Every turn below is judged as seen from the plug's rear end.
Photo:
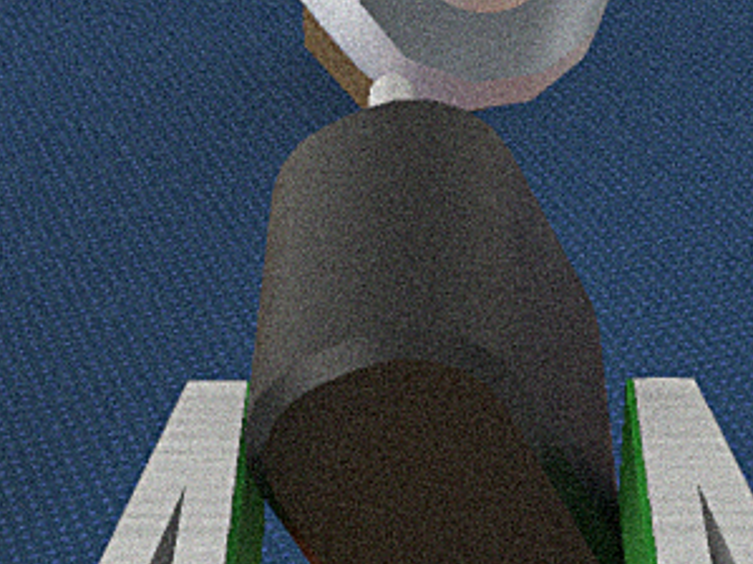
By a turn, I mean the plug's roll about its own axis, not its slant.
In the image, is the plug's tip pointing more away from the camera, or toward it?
Away

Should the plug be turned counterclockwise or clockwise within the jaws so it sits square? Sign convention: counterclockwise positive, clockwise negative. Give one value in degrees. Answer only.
-26

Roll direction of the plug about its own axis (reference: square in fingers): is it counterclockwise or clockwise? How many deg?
Counterclockwise, 26 degrees
